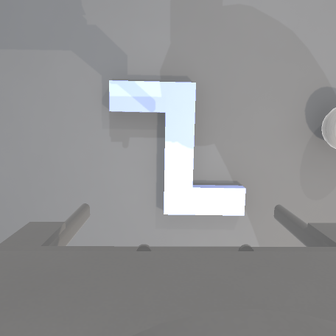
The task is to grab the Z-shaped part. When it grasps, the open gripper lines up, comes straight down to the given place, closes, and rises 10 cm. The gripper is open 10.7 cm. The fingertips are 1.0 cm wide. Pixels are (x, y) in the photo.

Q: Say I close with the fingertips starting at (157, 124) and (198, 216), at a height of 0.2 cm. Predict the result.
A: It slips out as the fingers close.
